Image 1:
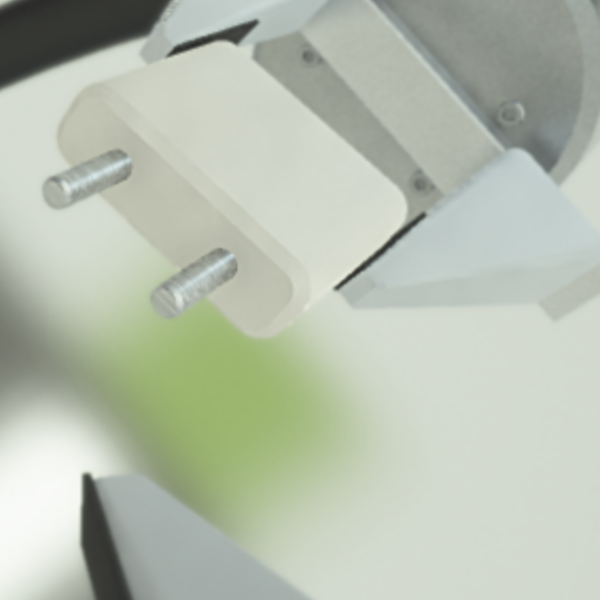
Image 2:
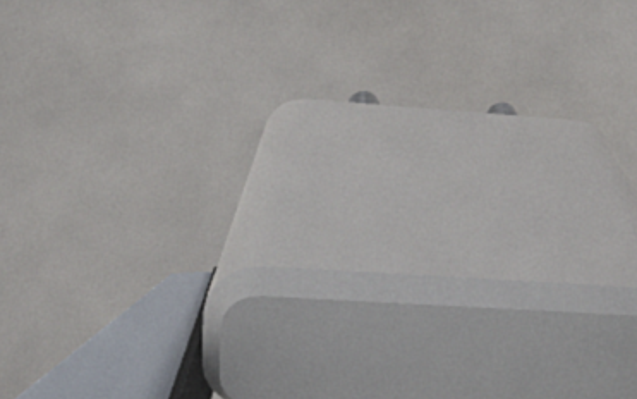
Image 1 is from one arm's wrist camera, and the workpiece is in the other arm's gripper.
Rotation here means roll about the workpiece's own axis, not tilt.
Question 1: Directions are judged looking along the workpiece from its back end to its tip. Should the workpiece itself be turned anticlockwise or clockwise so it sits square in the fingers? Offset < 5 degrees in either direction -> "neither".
Anticlockwise

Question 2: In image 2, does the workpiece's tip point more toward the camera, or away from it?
Away

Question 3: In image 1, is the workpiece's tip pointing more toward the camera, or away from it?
Toward
